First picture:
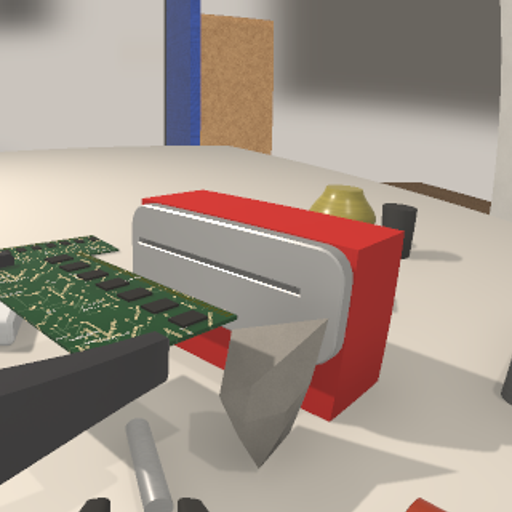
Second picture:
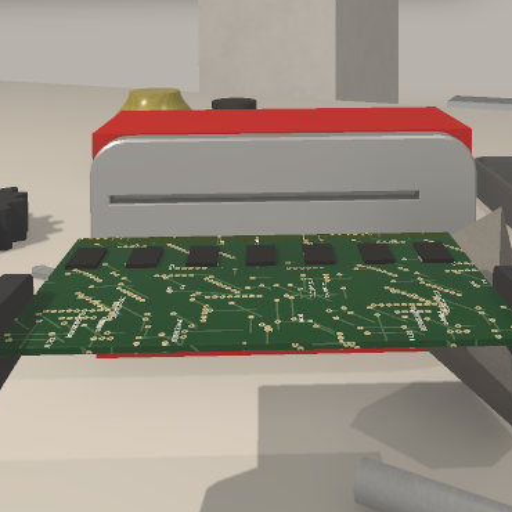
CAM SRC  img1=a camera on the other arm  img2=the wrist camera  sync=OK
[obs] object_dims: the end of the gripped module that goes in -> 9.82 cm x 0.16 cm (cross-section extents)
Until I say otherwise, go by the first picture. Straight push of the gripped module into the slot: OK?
Yes. It's lined up and straight, so slide it straight in.
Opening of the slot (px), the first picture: (207, 262)
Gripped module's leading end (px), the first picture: (145, 279)
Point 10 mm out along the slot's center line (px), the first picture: (191, 266)
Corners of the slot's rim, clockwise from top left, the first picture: (140, 238), (296, 288), (295, 294), (140, 242)
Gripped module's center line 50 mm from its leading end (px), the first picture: (34, 309)
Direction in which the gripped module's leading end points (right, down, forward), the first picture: [0.78, -0.18, 0.60]
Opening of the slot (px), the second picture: (265, 198)
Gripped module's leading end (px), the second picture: (264, 237)
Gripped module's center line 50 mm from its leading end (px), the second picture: (265, 329)
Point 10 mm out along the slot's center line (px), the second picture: (265, 207)
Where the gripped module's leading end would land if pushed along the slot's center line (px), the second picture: (264, 198)
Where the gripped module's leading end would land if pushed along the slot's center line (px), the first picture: (207, 262)

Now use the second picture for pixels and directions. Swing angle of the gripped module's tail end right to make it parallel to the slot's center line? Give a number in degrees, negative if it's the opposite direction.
0.1
